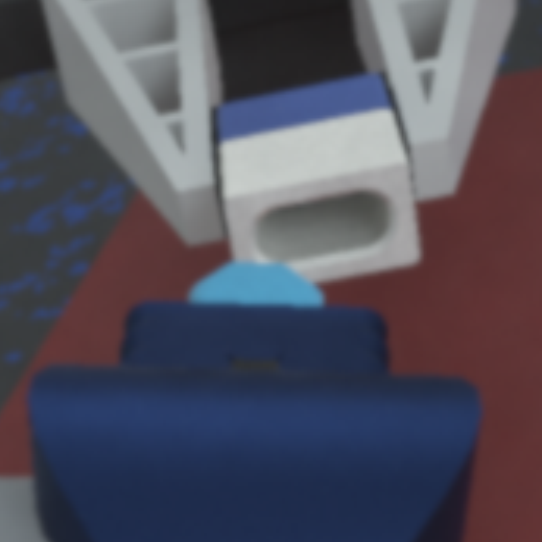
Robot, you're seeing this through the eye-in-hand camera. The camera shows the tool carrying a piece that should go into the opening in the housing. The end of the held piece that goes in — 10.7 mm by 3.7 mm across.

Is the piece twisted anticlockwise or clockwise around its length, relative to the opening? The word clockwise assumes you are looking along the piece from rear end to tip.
Clockwise
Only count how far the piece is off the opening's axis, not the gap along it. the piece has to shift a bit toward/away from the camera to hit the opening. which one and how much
away, 2.7 mm
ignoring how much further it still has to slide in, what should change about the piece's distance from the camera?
make it farther
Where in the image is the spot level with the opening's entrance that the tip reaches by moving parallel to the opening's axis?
[251, 213]
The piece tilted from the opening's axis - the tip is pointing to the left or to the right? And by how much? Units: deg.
3° right
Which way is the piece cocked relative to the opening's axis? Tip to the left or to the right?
Right
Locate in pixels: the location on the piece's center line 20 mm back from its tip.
[253, 398]
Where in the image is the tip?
[257, 273]
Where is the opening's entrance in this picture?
[322, 230]
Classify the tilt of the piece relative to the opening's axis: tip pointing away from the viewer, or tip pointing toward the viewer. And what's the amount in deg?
0°
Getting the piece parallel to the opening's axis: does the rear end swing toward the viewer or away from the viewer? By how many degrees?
0°
